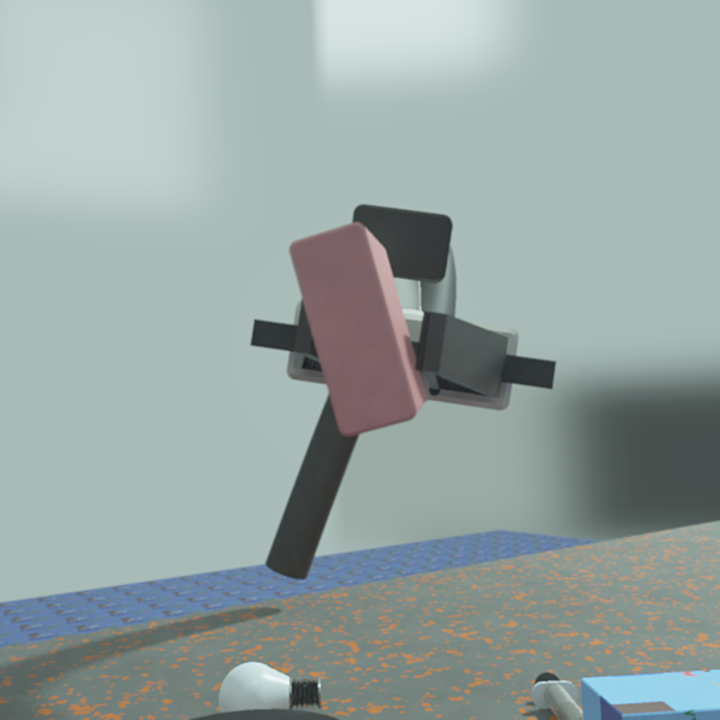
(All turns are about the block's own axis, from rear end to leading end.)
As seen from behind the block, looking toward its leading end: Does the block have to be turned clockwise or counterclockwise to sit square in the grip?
Counterclockwise
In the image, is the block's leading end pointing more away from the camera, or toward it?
Toward
